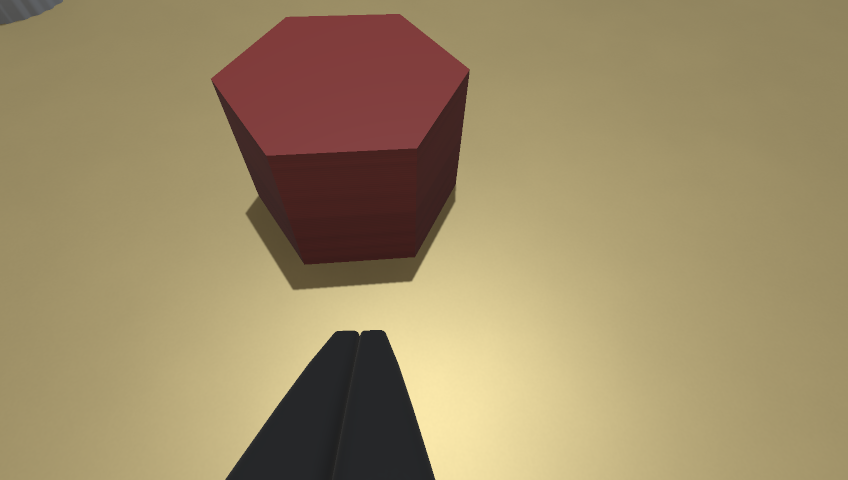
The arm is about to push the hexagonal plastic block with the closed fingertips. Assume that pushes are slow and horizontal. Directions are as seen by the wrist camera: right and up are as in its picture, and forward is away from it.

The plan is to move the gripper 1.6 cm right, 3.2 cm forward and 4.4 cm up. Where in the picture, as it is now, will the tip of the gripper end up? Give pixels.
(431, 175)

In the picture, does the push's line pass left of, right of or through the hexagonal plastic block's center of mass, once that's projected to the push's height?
Right of it

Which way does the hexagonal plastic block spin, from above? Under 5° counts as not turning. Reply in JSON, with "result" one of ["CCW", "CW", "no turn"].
{"result": "CCW"}

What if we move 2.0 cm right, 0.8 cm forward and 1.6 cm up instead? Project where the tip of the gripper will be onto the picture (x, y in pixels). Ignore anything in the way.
(449, 281)
